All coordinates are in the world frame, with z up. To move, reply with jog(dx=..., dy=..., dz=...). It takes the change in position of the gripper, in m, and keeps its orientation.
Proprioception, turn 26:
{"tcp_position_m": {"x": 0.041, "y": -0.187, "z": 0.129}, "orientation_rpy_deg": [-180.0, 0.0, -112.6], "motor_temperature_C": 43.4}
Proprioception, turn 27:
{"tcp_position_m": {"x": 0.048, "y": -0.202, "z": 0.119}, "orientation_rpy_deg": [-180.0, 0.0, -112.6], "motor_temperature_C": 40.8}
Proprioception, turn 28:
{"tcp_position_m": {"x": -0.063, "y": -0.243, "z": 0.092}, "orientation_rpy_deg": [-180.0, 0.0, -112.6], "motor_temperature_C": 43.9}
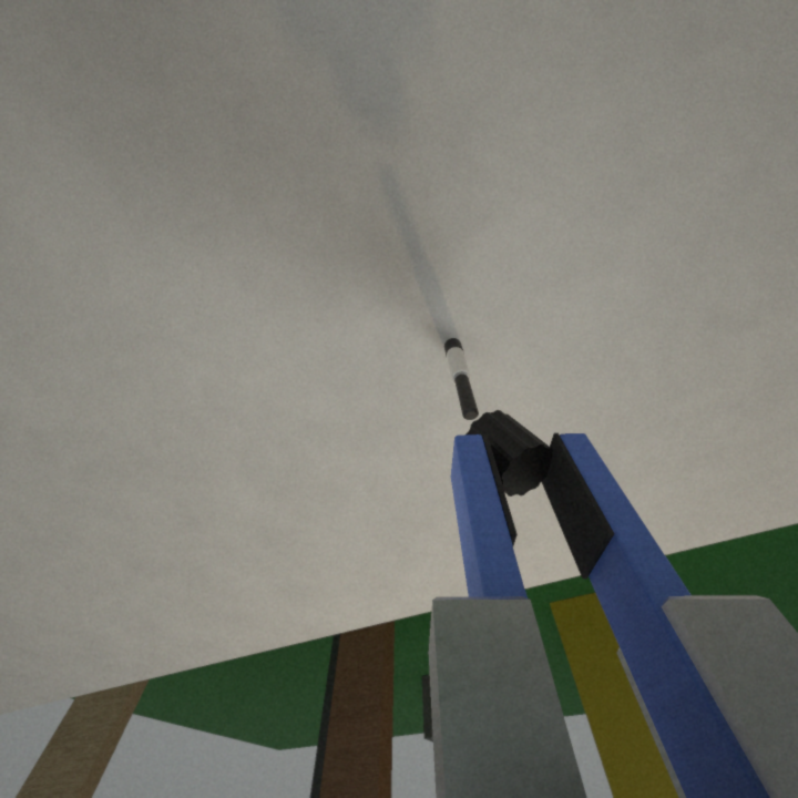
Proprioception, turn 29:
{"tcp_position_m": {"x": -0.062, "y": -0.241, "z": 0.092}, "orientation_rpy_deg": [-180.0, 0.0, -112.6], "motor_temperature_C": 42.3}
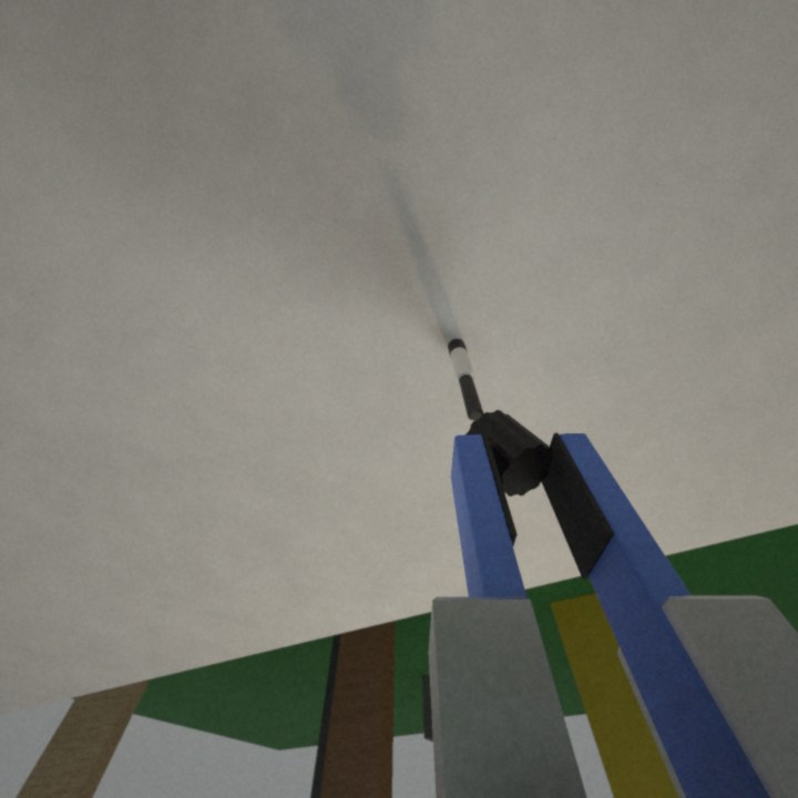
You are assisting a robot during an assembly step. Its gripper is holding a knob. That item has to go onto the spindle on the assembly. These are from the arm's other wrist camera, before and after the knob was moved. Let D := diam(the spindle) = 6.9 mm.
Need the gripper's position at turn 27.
{"x": 0.048, "y": -0.202, "z": 0.119}
